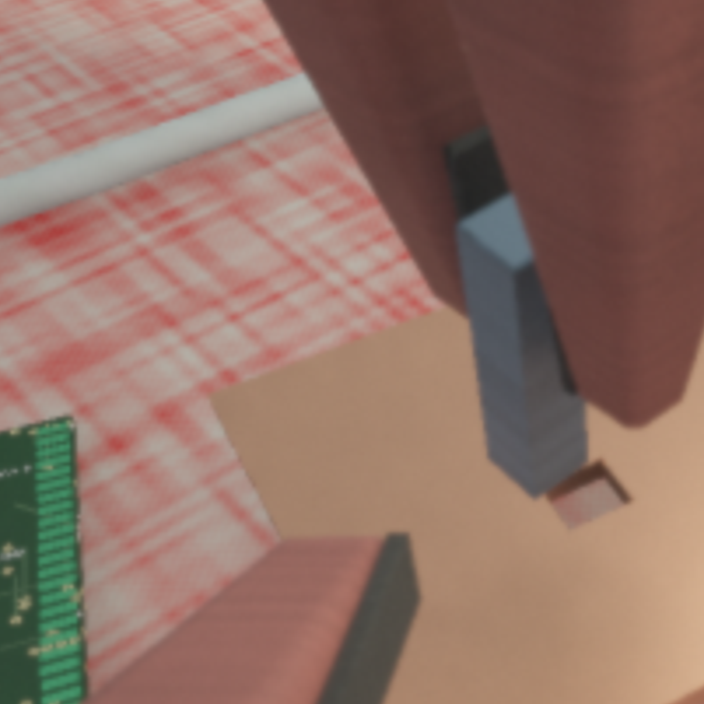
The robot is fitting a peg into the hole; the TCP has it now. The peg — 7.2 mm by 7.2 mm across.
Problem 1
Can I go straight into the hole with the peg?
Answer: No. Swing the peg's top 4° left and 9° away from the camera, pivoting on its tip. Roll it 14° clockwise, as seen from its top. Shift the peg 4.3 mm right and 4.1 mm away from the camera. Then slide it straight in.
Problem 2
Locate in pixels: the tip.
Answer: x=538, y=461
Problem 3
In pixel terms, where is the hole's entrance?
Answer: x=586, y=493
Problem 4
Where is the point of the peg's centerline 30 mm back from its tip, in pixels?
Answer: x=520, y=255
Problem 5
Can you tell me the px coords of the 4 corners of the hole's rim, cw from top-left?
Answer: x=539, y=485, x=600, y=458, x=633, y=500, x=570, y=529
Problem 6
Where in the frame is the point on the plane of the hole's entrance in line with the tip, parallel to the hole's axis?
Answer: x=551, y=527
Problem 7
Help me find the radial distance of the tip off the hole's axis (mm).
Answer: 5.9 mm
